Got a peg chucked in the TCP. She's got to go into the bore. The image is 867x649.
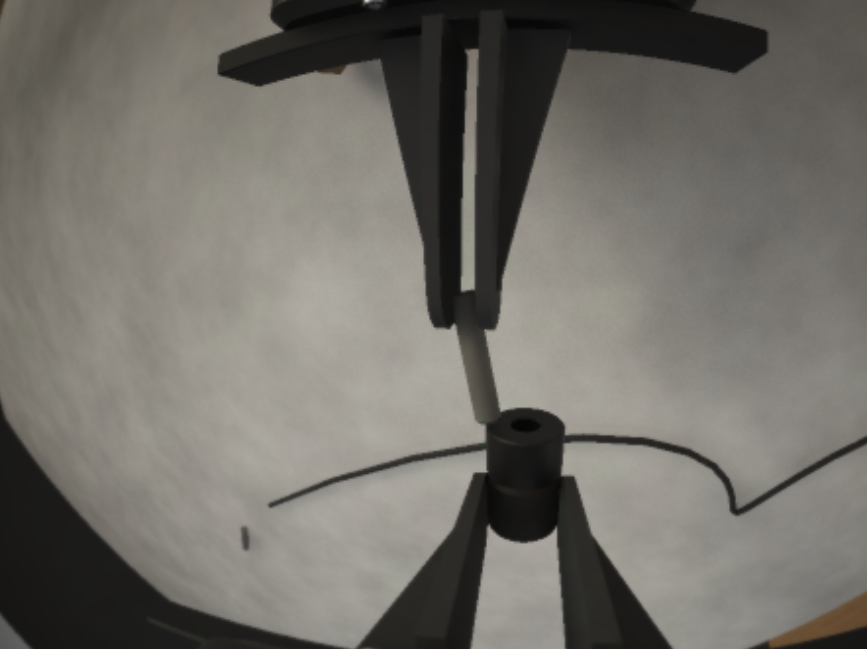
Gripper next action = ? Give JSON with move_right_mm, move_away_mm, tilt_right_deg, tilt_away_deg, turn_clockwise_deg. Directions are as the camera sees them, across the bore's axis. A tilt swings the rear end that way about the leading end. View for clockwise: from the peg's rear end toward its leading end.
{"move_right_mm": 8.4, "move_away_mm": 1.3, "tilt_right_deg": 11, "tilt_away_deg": -9, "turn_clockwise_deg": 0}
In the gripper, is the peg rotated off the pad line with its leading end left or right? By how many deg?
right, 12°
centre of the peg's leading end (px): x=488, y=421
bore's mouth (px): x=525, y=424
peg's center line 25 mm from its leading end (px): x=467, y=311
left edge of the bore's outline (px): x=510, y=424
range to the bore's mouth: 10.1 cm
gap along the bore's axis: 1.4 mm
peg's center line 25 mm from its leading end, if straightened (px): x=488, y=312
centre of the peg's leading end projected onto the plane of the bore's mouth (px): x=489, y=426
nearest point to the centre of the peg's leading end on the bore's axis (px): x=525, y=418
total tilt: 14°
